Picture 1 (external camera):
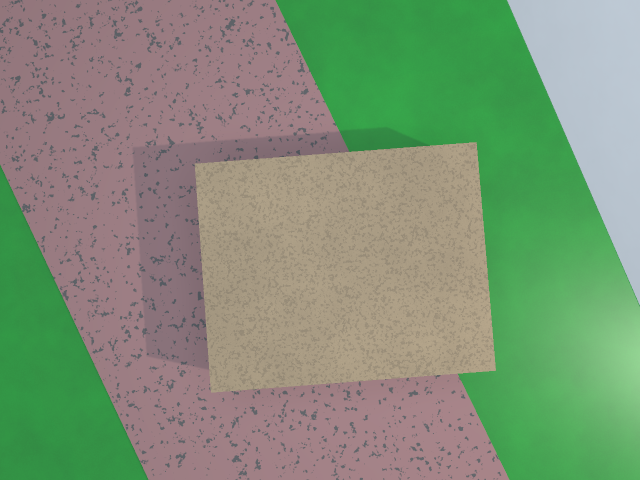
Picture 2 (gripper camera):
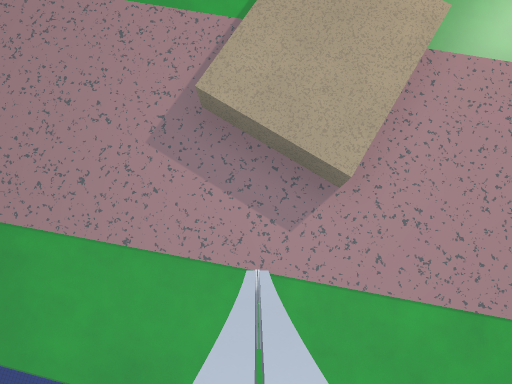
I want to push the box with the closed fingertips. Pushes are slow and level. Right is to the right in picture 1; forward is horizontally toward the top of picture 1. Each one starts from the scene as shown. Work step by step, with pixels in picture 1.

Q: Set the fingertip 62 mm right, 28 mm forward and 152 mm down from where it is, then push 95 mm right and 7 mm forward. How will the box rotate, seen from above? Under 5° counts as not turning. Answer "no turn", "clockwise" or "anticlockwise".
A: Center of mass: [342, 265]
Path: [155, 322] to [282, 312]
Looking along the push, its line passes 32 mm right of the center of mass.
Pushing on the right turns it counterclockwise.
Answer: anticlockwise

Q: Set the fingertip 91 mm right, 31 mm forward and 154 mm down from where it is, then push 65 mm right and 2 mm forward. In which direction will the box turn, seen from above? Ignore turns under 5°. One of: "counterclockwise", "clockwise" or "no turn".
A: Center of mass: [342, 265]
Path: [194, 316] to [281, 314]
Looking along the push, its line passes 35 mm right of the center of mass.
Pushing on the right turns it counterclockwise.
Answer: counterclockwise
